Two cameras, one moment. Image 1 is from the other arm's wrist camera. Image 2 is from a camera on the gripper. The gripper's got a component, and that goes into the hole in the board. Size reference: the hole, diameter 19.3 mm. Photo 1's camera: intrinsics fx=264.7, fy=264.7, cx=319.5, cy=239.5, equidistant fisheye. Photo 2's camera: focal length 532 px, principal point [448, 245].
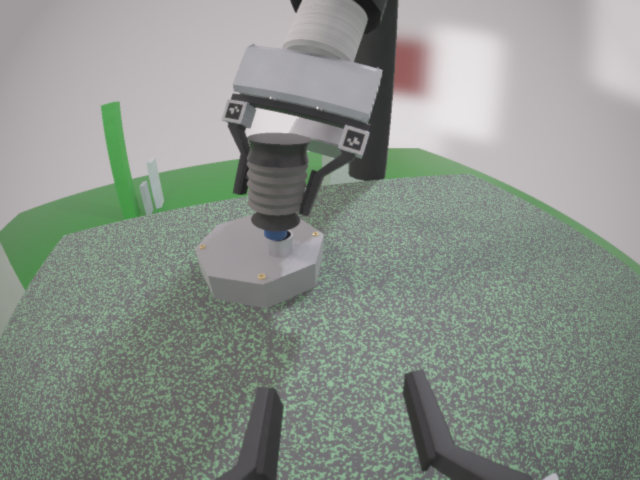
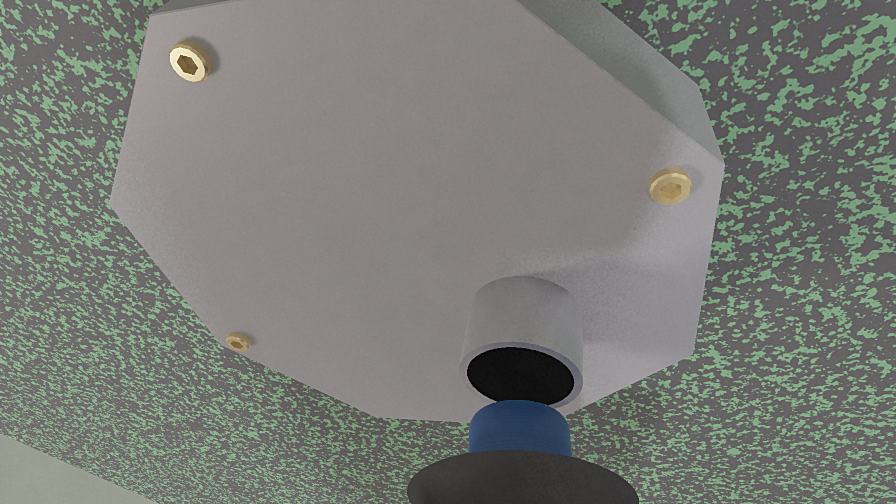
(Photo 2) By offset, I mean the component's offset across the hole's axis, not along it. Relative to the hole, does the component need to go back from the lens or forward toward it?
Forward toward the lens, 8.1 mm.

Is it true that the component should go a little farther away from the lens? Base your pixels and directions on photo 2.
No

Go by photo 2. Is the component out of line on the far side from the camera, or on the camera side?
On the far side from the camera, 8.1 mm.

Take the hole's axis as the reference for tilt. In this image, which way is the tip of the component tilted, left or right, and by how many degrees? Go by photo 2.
Left, 5.0 degrees
